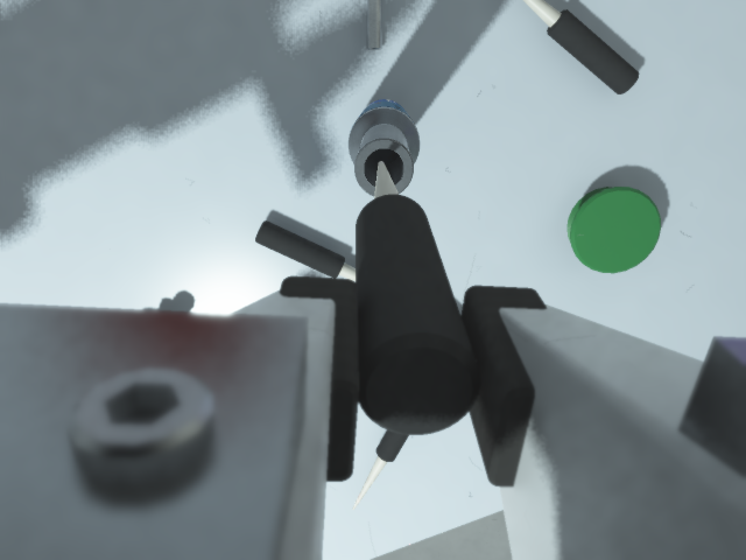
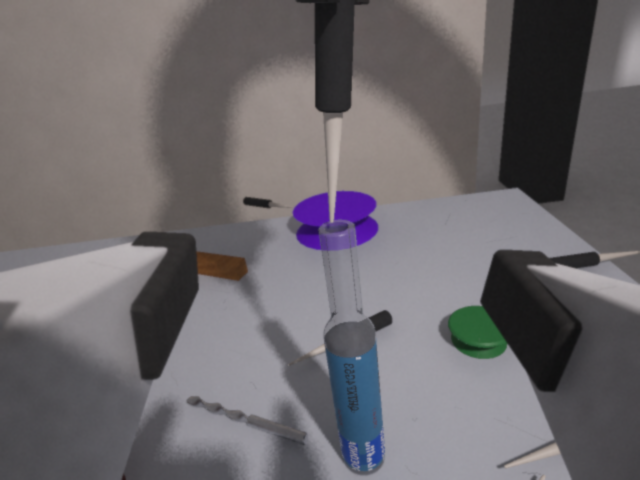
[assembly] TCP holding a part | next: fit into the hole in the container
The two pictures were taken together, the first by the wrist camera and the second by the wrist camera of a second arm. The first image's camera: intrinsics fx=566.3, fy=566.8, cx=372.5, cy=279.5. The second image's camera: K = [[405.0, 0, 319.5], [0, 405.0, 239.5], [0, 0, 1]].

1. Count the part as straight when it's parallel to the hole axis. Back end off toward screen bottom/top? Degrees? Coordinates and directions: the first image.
Toward screen bottom, 7°

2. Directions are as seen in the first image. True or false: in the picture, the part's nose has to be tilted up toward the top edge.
False

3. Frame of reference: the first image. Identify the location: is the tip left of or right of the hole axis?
left

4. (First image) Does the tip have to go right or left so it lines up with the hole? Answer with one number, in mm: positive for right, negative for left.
0.7

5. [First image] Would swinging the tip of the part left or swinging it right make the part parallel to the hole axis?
right

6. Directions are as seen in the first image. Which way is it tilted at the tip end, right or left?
left

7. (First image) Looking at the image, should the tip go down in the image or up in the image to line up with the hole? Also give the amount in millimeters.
1.5 mm down

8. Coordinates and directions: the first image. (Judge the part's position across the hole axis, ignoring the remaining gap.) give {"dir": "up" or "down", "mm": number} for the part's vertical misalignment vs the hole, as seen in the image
{"dir": "up", "mm": 1.5}
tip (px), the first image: [381, 164]
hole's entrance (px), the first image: [384, 168]
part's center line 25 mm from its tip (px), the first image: [386, 196]
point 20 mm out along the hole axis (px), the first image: [383, 182]
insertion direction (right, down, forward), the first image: [0.02, -0.33, 0.94]
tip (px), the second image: [331, 221]
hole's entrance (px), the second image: [336, 227]
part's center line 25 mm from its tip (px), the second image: [332, 159]
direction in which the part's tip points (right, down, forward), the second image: [0.00, 0.88, 0.48]
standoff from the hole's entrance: 2.7 mm
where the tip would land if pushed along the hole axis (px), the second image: [332, 227]
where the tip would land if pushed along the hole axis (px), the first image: [381, 162]

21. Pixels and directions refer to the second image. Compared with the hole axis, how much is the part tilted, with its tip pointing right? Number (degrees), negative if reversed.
-7

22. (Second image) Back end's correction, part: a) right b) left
b
